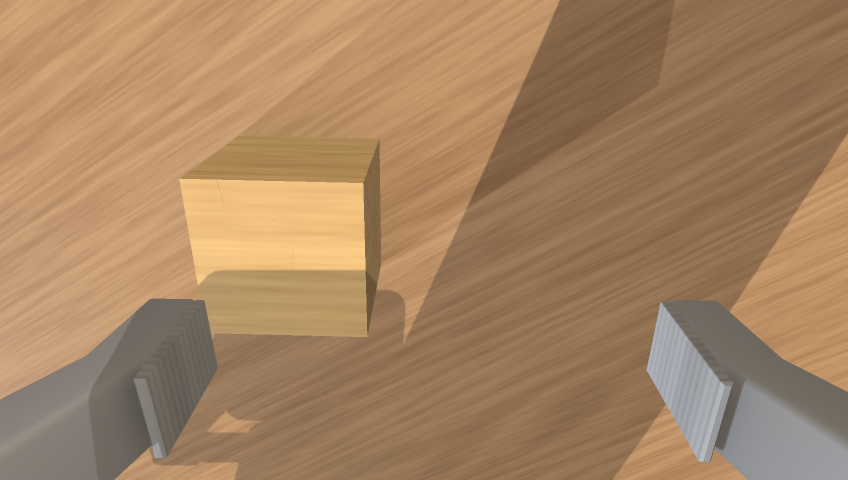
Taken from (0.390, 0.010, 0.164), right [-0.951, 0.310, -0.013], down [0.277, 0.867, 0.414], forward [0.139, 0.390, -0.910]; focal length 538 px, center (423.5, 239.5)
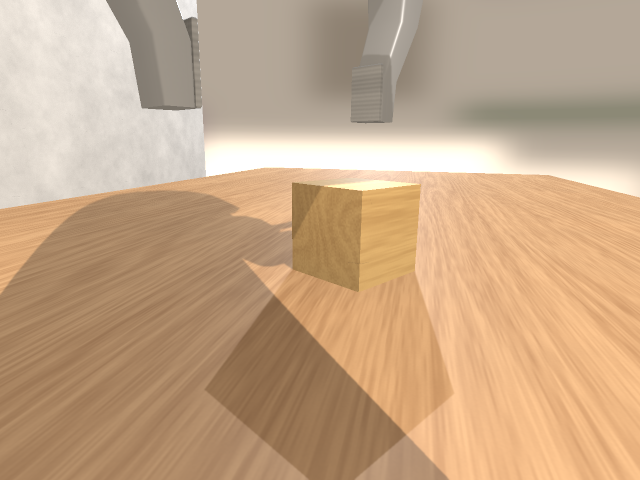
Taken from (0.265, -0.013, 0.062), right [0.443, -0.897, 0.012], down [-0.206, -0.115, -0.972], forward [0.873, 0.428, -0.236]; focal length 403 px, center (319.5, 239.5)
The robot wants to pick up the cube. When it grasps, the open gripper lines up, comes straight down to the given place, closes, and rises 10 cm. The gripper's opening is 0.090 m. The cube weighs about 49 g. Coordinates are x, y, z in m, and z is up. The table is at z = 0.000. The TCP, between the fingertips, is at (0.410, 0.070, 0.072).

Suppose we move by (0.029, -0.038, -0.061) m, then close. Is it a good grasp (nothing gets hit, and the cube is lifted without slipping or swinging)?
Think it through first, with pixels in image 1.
Open fingertips: (141, 133) and (453, 133)
Their height above the table: 0.010 m
Way in: clear.
The fingers overlap it by 0.033 m from their tips.
Width at the pads: 0.042 m
Once gripped, the pads press on it head-on.
Weight: about 49 g
Center of mass: (298, 229), 0.021 m horizontally from the middle of where it's gripped
The pads can hold that.
Answer: Yes

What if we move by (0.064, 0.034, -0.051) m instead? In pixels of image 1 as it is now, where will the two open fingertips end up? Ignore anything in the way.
(143, 375) and (413, 376)

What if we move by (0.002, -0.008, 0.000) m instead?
(183, 305) and (635, 307)

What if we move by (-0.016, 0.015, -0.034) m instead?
(339, 291) and (674, 292)

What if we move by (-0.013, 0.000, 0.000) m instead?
(270, 318) and (718, 319)

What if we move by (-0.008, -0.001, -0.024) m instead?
(275, 267) and (646, 268)
